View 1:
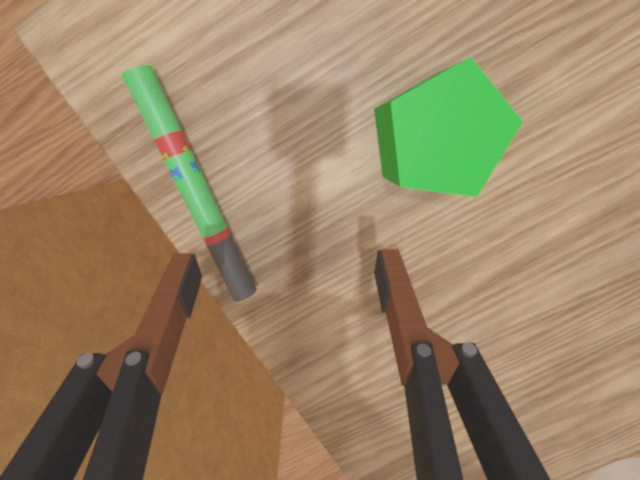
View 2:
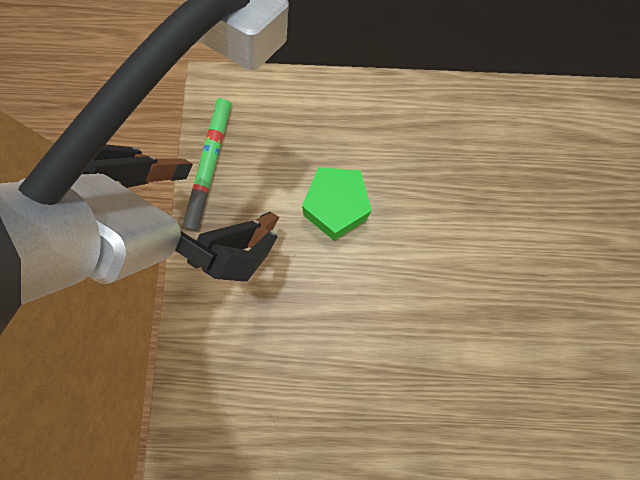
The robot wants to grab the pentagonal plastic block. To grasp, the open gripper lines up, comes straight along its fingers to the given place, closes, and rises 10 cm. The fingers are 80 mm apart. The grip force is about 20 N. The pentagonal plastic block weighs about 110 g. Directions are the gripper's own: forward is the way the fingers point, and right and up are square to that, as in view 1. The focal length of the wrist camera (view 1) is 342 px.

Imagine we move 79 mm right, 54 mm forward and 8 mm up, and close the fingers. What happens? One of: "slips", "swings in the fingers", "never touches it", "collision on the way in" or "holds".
holds

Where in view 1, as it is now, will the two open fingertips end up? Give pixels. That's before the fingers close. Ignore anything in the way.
(360, 181) and (501, 180)

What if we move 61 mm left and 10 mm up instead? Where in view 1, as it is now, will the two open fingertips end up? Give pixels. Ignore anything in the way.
(49, 251) and (238, 248)

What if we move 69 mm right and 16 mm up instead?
(355, 235) and (539, 232)

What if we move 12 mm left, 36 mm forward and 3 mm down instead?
(194, 220) and (343, 218)

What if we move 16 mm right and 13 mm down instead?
(239, 283) and (405, 279)
